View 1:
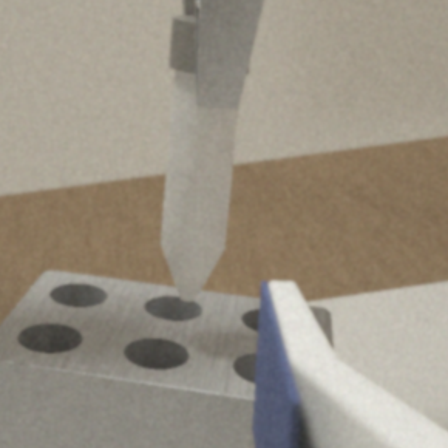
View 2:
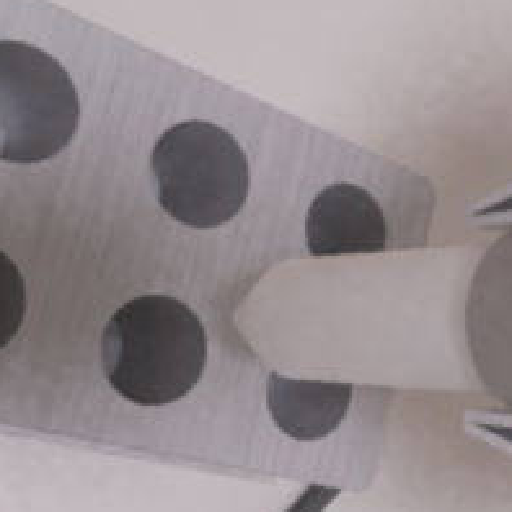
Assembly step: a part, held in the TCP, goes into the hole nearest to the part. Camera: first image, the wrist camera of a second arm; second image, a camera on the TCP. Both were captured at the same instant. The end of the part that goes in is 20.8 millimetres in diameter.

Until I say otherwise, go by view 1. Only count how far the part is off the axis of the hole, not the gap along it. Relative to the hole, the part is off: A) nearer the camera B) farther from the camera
B
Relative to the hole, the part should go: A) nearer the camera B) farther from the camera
A
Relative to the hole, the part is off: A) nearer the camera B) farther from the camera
B
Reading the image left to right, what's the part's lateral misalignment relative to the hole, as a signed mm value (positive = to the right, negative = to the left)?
+9 mm
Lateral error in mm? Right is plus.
9 mm
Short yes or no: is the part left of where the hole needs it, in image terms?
No
